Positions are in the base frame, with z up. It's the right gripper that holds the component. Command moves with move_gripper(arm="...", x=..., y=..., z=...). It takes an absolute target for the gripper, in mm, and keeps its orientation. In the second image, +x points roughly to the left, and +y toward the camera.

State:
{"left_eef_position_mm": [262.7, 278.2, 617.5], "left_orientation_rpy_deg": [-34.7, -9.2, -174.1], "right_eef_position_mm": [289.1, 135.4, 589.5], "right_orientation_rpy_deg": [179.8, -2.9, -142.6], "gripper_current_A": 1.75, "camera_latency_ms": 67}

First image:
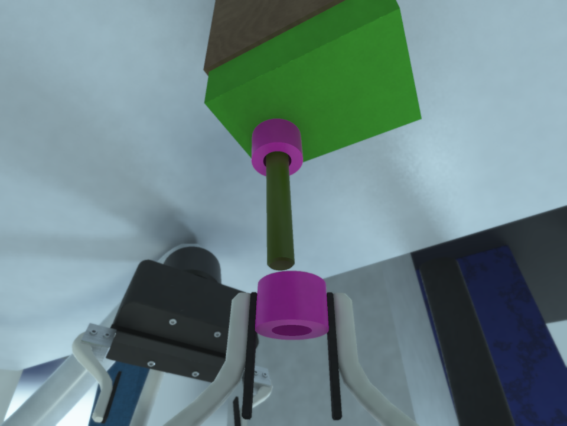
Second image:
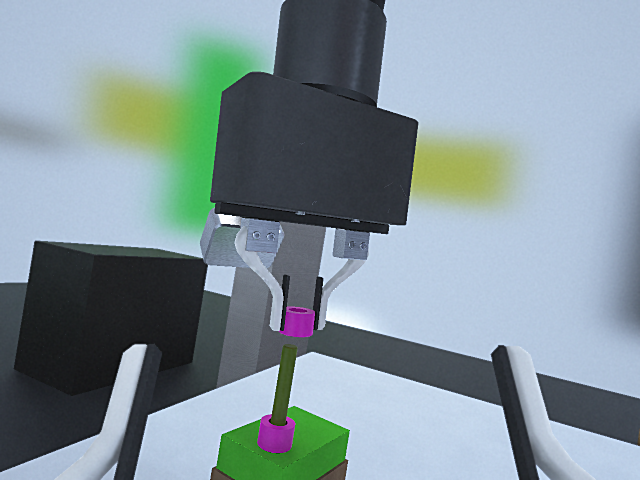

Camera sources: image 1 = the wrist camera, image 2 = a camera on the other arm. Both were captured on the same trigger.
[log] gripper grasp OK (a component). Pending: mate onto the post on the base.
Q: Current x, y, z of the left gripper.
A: [262.7, 278.2, 617.5]
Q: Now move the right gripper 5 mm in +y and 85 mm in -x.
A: move_gripper(arm="right", x=204.1, y=140.4, z=589.5)
